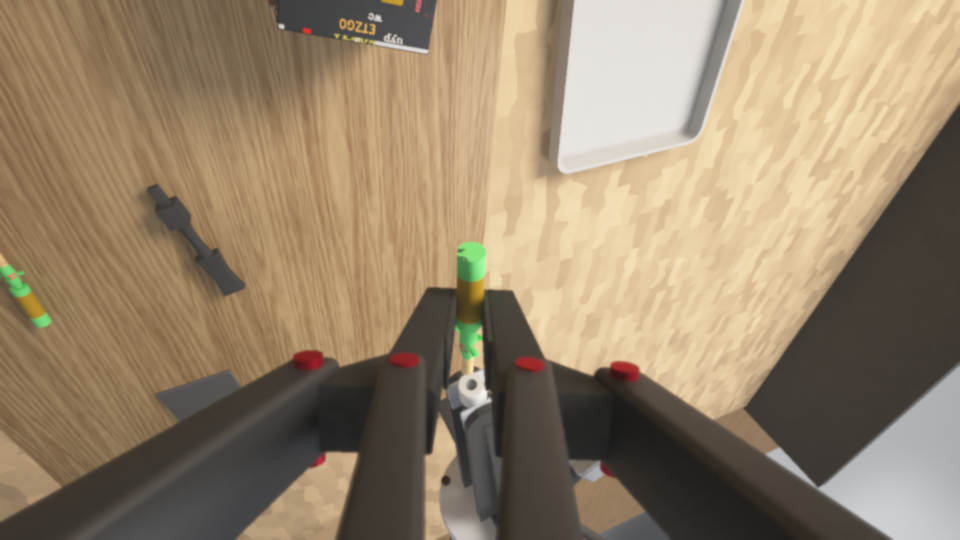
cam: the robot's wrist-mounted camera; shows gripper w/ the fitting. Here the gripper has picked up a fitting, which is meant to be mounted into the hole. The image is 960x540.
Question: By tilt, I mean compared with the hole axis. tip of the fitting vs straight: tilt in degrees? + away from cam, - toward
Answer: -7°
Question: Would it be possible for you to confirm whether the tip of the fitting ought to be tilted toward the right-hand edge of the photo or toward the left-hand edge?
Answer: It ought to be tilted toward the right-hand edge.
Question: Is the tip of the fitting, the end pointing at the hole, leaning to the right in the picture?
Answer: No
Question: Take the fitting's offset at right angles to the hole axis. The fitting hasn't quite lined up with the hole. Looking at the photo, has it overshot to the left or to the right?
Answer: It has overshot to the left.
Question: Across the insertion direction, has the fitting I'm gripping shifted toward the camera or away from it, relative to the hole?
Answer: It has shifted away from the camera.
